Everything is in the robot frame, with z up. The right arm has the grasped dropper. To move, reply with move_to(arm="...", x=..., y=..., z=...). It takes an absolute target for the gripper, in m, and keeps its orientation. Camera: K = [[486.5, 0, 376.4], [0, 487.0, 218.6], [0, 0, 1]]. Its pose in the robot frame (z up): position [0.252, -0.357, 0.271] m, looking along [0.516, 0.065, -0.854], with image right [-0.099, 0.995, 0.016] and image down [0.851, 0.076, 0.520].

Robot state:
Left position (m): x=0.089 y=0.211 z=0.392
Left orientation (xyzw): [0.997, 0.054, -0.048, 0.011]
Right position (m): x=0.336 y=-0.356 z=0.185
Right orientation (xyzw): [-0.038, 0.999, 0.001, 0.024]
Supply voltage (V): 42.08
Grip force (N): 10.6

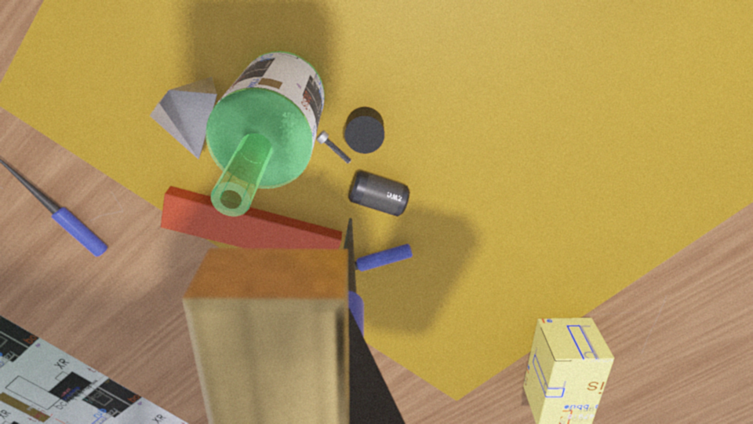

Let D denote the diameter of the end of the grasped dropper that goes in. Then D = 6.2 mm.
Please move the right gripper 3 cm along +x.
move_to(arm="right", x=0.366, y=-0.356, z=0.185)
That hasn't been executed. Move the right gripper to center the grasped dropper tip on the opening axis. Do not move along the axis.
move_to(arm="right", x=0.338, y=-0.399, z=0.185)
